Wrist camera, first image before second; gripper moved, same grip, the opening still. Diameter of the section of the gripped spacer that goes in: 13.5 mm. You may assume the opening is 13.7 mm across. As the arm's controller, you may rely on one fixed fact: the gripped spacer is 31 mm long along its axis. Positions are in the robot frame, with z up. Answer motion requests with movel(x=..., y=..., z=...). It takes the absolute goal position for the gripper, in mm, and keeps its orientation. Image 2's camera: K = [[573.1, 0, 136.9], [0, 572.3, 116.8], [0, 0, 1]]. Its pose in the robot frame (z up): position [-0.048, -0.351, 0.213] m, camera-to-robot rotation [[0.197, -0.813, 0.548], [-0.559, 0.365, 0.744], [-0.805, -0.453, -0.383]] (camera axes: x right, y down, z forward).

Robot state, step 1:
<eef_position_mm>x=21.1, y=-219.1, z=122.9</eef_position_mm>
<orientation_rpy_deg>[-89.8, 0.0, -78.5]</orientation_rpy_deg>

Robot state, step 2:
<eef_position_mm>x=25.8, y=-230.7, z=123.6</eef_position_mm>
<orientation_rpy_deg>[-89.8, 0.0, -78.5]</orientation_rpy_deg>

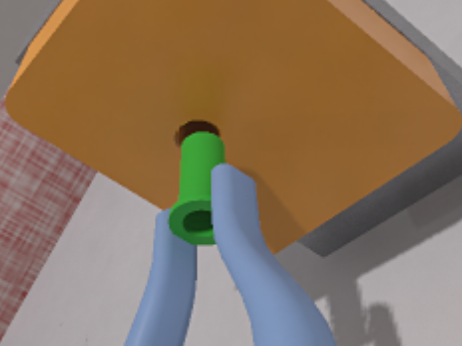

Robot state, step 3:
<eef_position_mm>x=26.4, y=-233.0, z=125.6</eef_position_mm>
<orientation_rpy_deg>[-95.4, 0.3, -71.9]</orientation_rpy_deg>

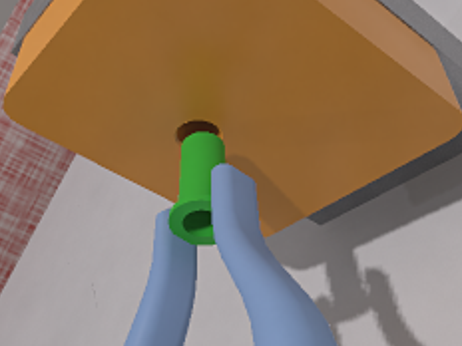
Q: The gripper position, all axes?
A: x=26.4, y=-233.0, z=125.6

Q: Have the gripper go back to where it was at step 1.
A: movel(x=21.1, y=-219.1, z=122.9)

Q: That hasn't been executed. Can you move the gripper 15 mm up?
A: movel(x=26.4, y=-233.0, z=140.6)
